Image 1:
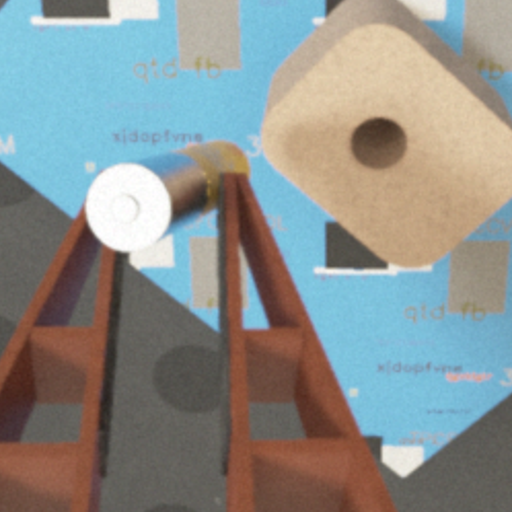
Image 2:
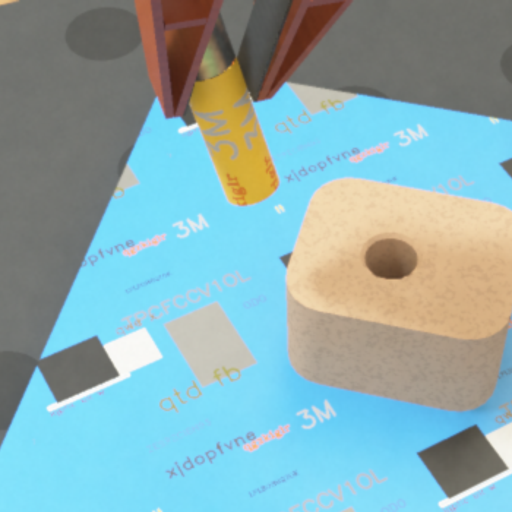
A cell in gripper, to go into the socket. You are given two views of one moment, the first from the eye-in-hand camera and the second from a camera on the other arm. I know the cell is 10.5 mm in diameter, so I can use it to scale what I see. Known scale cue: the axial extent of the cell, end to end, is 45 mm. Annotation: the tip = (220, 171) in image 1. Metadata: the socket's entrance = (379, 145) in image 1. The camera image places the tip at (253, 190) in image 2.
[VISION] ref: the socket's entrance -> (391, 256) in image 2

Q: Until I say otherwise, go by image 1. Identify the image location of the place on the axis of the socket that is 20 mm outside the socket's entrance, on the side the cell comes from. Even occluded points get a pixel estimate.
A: (384, 191)
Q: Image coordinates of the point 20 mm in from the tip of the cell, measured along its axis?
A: (185, 185)
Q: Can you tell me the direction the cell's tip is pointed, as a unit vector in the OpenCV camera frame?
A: [0.18, -0.02, 0.98]
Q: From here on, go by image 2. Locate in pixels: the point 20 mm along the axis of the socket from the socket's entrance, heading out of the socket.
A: (396, 188)
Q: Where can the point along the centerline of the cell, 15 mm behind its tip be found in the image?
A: (227, 121)
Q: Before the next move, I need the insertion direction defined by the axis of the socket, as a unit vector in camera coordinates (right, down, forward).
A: [0.00, 0.53, 0.85]
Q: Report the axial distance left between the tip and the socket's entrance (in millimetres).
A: 27.3 mm
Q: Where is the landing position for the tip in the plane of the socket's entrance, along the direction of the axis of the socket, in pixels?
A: (258, 283)
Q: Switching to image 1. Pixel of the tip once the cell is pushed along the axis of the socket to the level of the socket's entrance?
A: (237, 110)
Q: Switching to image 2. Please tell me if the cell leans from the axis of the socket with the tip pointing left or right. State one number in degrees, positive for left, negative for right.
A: -16
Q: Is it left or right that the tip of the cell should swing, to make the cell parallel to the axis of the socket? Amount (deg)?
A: Left, 16 degrees
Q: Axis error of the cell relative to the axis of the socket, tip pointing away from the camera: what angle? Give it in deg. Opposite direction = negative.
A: -13
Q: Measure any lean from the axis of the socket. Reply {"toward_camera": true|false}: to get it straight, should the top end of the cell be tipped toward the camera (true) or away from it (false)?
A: {"toward_camera": true}
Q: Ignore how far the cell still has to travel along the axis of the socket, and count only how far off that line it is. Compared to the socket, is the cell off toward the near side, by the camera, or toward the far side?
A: Toward the near side, 7.6 mm.
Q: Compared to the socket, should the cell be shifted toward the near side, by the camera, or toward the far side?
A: Toward the far side, 7.6 mm.
